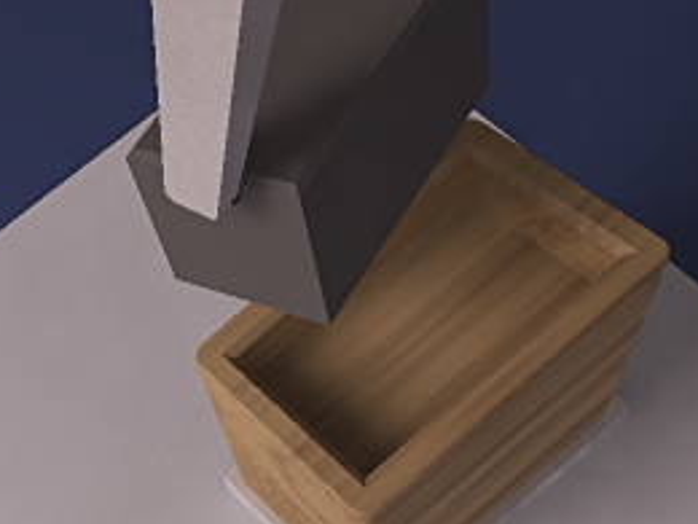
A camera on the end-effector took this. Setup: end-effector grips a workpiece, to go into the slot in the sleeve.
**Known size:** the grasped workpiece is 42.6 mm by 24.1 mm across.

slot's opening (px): x=419, y=305
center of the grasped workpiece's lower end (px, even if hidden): x=331, y=188
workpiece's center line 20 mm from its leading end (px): x=306, y=65
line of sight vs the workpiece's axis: 47 degrees
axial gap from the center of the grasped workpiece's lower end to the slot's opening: 12.9 mm
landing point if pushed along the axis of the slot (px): x=337, y=244
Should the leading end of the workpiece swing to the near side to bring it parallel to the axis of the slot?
no
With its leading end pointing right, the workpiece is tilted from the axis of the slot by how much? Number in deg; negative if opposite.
4
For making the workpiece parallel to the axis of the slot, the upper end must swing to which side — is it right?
yes
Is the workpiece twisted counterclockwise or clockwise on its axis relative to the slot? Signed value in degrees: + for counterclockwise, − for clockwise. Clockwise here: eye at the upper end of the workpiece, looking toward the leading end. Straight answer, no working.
19
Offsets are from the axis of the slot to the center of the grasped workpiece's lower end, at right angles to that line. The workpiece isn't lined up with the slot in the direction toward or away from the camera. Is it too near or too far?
Too far
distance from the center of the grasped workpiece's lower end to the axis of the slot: 16.1 mm
